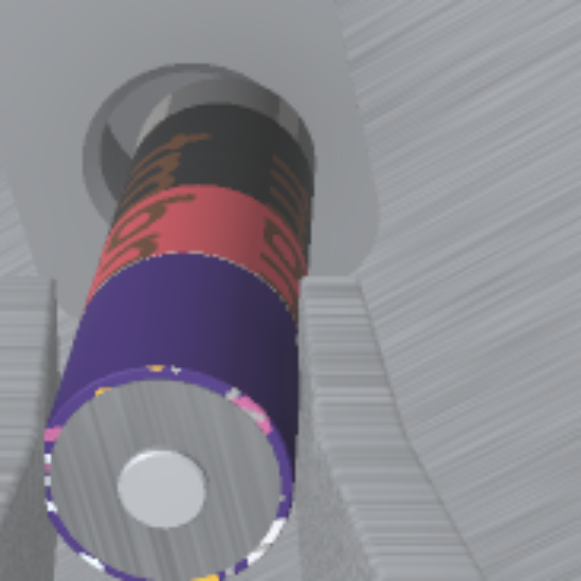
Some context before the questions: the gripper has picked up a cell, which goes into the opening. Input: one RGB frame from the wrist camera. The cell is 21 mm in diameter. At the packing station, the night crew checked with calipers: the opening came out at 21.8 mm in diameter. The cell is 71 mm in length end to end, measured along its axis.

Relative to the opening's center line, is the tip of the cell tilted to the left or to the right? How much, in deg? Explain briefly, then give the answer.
Tip at (225, 161)
50 mm back along its center line: (186, 365)
If it were straight, that would be at (238, 403)
The difference has a component of 50.4 px to the left
At about 10.93 px/mm, that's 50.4 / 10.93 = 4.6 mm
Its tail end leans asin(4.6 / 50) = 5° that way, so its tip points to the right
Final answer: right, 5°
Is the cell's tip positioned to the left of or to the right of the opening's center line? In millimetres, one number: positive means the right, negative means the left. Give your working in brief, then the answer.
Tip at (225, 161), opening at (191, 163)
Gap along the axis ≈ 2.2 mm
Pushed straight in, it lands at (225, 153)
Its miss has a component of 34.4 px to the right
Scale that way ≈ 8.49 px/mm
Offset = 34.4 / 8.49 = 4.1 mm
Final answer: +4.1
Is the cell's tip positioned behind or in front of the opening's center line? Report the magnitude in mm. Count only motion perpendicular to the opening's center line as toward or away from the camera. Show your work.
Tip at (225, 161), opening at (191, 163)
Gap along the axis ≈ 2.2 mm
Pushed straight in, it lands at (225, 153)
Its miss has a component of 8.8 px toward the viewer
Scale that way ≈ 7.61 px/mm
Offset = 8.8 / 7.61 = 1.2 mm
Final answer: in front, 1.2 mm
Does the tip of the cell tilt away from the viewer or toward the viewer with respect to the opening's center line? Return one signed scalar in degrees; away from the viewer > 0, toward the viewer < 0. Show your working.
Tip at (225, 161)
50 mm back along its center line: (186, 365)
If it were straight, that would be at (238, 403)
The difference has a component of 37.4 px toward the viewer
At about 9.17 px/mm, that's 37.4 / 9.17 = 4.1 mm
Its tail end leans asin(4.1 / 50) = 5° that way, so its tip points away from the viewer
Final answer: +5
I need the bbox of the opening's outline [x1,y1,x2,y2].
[99, 79, 283, 243]
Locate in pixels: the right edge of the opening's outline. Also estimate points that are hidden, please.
(283, 160)
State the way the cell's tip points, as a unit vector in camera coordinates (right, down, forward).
[0.10, -0.38, 0.92]
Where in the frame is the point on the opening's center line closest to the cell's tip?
(191, 171)
